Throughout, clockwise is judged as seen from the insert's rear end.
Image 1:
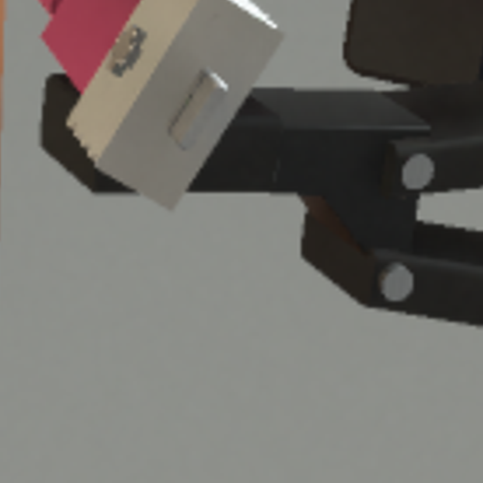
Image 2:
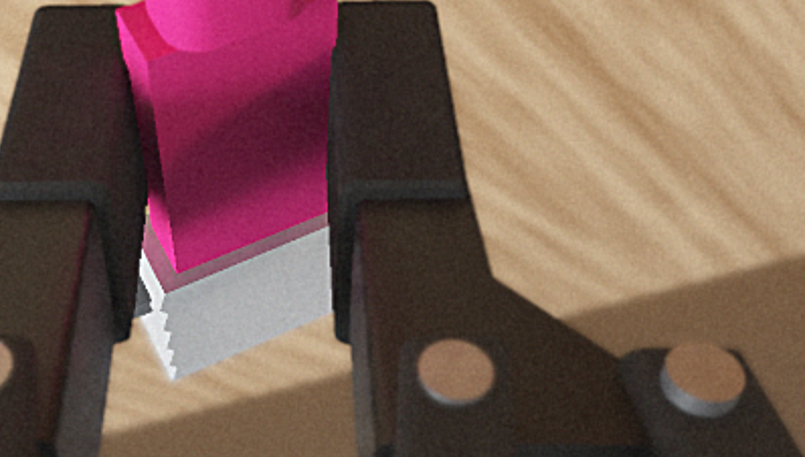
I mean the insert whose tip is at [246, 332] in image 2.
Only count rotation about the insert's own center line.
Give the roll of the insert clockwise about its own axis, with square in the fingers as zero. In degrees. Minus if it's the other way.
-26
